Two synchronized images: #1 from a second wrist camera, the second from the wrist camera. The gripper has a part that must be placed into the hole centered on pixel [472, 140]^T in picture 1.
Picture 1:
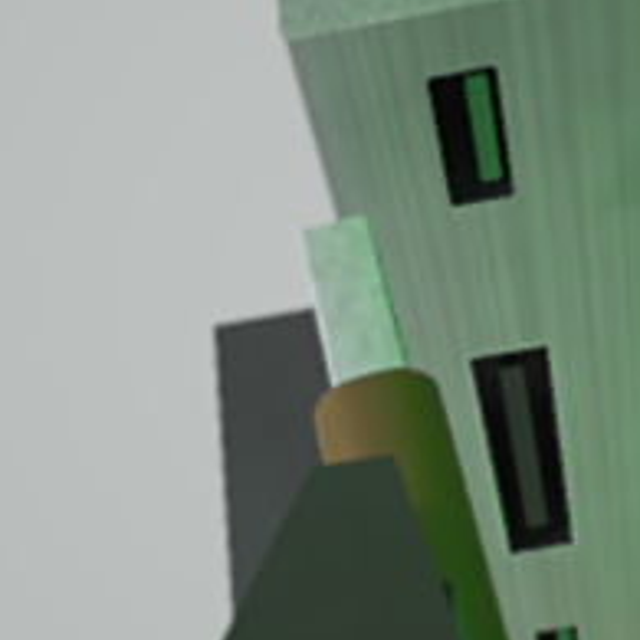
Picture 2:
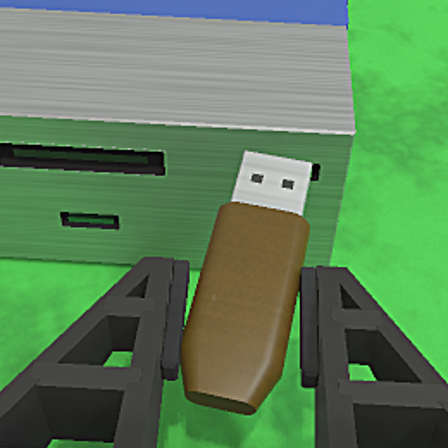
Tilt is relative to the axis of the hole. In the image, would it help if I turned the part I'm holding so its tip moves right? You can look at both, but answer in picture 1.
Yes

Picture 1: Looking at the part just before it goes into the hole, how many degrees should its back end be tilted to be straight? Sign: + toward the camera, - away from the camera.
+9°

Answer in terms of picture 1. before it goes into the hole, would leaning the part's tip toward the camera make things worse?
yes

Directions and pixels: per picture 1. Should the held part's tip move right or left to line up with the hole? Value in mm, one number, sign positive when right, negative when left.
9.5

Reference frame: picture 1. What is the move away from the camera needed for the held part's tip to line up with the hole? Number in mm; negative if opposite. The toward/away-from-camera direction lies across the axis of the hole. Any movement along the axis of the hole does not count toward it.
-3.0

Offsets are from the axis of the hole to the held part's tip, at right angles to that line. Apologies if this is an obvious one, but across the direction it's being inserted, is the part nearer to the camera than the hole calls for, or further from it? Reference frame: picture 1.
further
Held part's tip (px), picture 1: (348, 270)
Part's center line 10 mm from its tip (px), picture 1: (380, 399)
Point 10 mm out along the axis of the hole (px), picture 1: (492, 245)
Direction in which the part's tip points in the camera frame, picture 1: [-0.22, -0.82, 0.53]
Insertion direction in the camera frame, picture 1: [-0.09, -0.75, 0.66]
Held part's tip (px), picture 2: (277, 163)
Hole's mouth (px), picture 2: (287, 171)
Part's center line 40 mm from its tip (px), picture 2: (226, 376)
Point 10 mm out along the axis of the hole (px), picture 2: (287, 210)
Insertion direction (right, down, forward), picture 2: [0.05, -0.71, 0.70]
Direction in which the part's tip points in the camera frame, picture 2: [0.22, -0.76, 0.61]
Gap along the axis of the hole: 7.6 mm
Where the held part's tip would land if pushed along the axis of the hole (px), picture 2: (278, 133)
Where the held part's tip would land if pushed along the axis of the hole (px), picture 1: (341, 190)

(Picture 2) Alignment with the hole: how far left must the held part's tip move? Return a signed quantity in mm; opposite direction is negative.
-1.8

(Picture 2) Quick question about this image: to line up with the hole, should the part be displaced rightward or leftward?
It should be displaced rightward.
